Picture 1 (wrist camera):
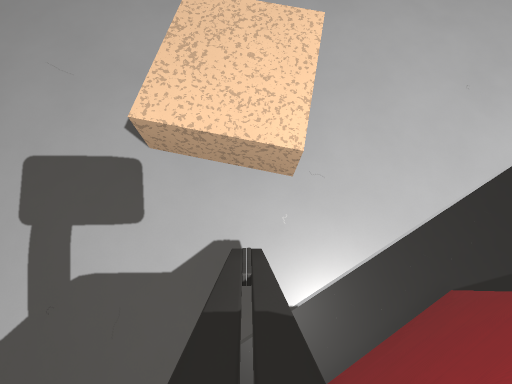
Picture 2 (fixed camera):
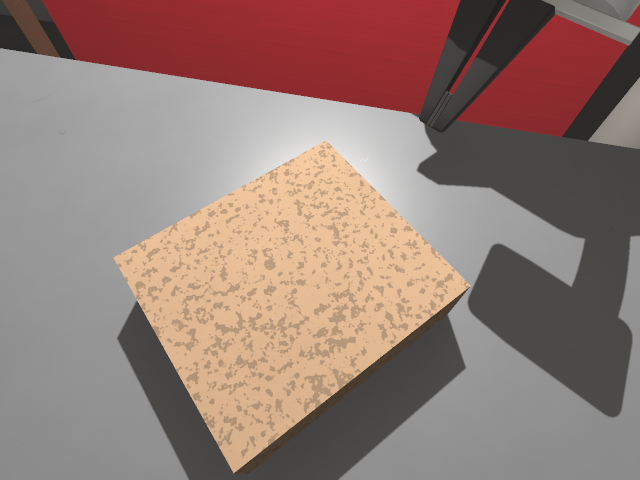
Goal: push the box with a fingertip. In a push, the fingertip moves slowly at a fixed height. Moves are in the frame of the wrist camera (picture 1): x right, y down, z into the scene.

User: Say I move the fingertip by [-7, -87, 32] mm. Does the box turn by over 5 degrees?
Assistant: No

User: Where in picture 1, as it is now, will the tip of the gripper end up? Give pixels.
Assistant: [238, 107]

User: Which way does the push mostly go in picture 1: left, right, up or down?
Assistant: up

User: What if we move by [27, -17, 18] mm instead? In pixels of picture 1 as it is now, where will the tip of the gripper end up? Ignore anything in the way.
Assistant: [293, 217]

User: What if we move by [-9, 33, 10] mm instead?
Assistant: [232, 306]

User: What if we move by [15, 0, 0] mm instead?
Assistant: [274, 252]

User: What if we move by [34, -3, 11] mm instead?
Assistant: [306, 243]
